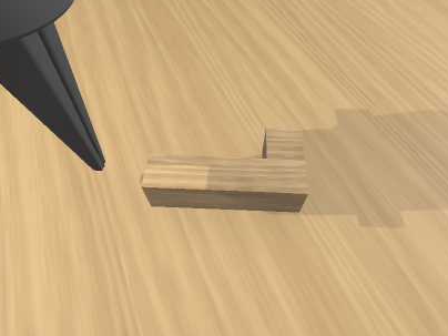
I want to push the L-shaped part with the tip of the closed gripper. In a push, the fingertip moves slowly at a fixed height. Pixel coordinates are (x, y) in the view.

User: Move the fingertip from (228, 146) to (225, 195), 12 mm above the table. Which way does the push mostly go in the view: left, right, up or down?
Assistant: down

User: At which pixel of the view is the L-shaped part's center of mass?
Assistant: (238, 177)

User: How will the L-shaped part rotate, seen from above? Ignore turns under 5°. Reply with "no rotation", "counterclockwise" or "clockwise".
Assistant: counterclockwise
